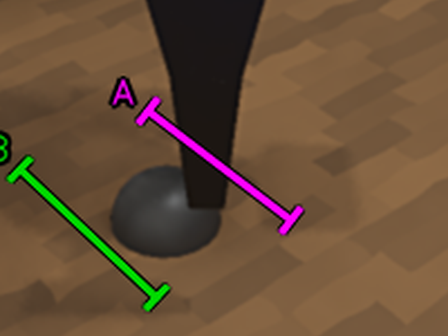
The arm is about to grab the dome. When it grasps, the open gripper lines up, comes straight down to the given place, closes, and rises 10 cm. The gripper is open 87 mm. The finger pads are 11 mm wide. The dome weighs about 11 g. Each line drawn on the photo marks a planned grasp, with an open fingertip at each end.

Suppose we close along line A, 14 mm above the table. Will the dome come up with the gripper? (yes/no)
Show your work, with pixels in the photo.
Open fingertips: [148, 110] and [291, 220]
Way in: clear.
Between the pads: nothing. They close 5 mm to the side of it.
Answer: no
